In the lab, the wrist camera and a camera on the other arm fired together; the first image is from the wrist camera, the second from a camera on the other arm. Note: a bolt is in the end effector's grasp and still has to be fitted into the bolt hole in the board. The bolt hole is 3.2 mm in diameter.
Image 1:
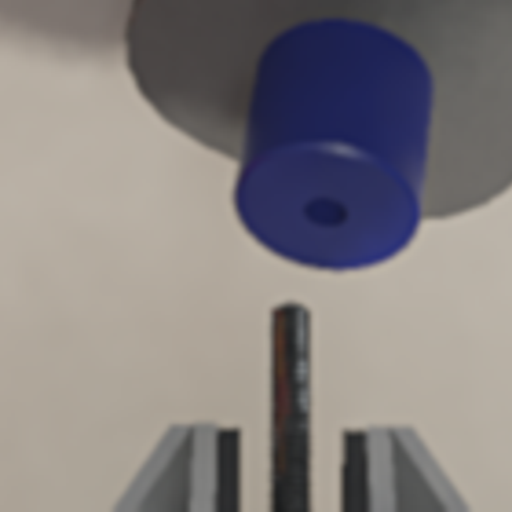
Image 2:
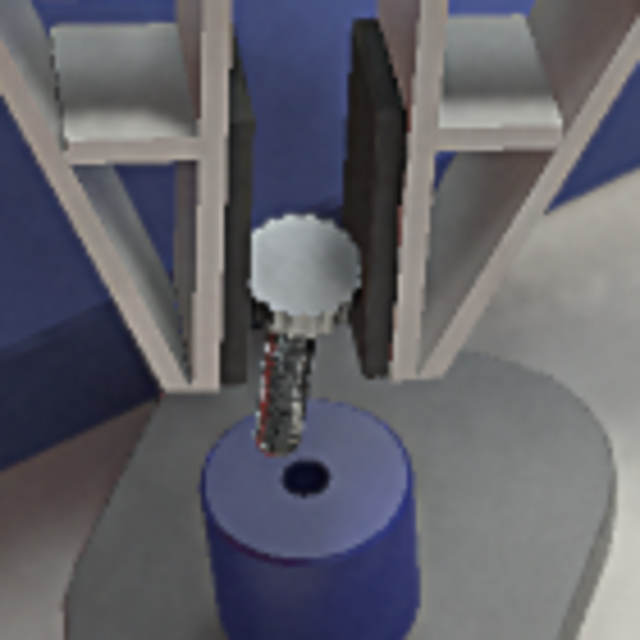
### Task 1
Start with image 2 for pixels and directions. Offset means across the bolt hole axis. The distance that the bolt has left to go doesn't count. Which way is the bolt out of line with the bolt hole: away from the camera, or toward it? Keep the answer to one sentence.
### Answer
It is out of line toward the camera.

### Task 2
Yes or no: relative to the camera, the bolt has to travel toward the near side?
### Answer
No

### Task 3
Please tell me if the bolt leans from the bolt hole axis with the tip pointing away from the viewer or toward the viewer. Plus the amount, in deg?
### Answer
Away, 9°

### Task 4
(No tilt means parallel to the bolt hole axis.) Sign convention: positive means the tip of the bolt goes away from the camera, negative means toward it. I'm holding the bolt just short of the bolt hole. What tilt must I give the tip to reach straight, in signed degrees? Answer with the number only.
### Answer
-9
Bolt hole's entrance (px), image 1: (325, 212)
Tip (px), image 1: (290, 311)
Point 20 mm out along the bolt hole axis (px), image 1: (291, 445)
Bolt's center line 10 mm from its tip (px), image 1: (290, 444)
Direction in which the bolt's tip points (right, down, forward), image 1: [0.01, -0.71, 0.71]
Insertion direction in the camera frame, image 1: [0.14, -0.58, 0.80]
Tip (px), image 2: (277, 439)
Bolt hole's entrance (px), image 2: (306, 477)
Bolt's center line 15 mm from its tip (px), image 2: (296, 307)
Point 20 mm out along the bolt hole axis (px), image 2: (283, 271)
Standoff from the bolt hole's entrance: 7.3 mm
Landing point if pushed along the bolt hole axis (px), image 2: (285, 510)
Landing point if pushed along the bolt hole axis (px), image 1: (302, 232)
